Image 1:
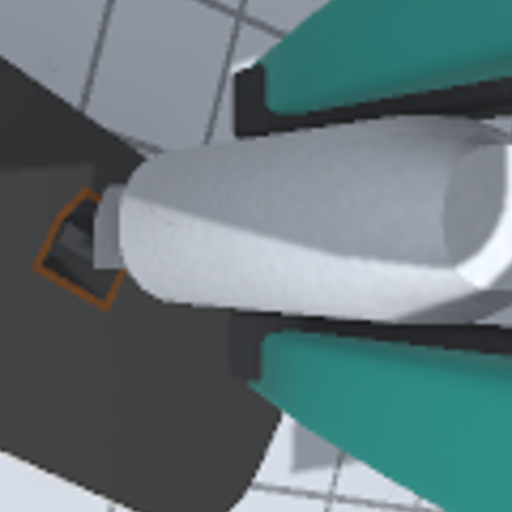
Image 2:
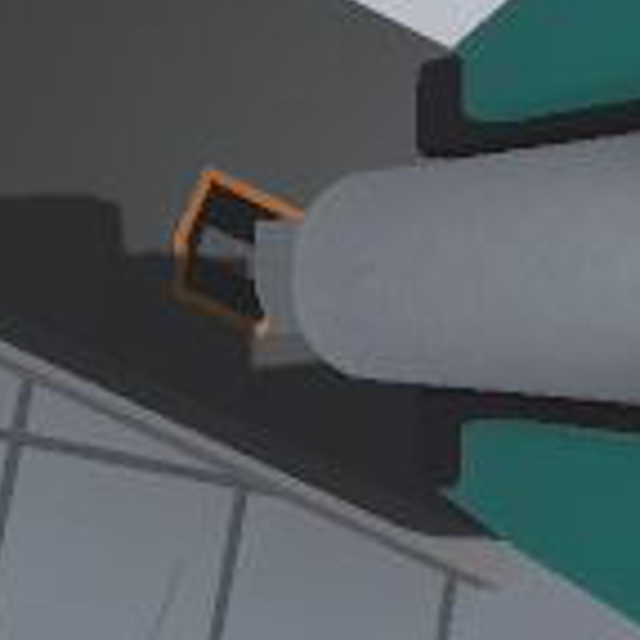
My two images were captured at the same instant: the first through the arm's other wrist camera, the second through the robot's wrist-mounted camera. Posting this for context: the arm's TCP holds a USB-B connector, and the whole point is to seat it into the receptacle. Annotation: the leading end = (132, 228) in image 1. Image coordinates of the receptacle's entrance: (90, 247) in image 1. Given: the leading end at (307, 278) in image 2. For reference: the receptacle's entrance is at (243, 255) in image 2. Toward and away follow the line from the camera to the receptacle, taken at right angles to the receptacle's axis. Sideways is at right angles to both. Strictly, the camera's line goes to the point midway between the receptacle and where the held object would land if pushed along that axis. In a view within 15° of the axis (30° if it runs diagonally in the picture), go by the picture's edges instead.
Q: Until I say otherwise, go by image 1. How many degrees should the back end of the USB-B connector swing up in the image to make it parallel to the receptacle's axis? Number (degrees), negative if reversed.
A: -5
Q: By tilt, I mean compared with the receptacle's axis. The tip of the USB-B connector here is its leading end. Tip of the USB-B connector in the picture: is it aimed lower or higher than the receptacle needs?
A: lower
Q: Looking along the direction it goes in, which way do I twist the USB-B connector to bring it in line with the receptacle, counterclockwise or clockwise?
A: Twist it 26° clockwise.
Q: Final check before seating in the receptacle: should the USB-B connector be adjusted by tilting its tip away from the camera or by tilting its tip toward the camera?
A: It should be adjusted by tilting its tip 12° toward the camera.
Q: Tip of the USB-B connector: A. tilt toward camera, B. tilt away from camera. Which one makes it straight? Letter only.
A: A
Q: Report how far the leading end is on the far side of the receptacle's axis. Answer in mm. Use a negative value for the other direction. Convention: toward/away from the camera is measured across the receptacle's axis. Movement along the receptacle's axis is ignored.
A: -2.5
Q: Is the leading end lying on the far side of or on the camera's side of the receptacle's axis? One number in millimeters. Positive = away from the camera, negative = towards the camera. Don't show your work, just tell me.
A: -2.5
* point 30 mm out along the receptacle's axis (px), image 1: (312, 298)
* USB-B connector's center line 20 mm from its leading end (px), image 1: (250, 225)
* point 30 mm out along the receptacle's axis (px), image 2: (373, 171)
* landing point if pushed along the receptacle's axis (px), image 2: (272, 295)
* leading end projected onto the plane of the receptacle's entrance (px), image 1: (75, 217)
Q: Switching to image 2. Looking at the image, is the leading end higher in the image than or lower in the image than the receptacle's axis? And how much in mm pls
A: 3.6 mm lower
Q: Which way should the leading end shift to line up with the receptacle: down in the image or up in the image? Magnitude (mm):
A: 3.6 mm up
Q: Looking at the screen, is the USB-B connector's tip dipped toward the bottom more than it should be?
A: No
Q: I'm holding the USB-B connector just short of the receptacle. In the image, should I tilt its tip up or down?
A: Down
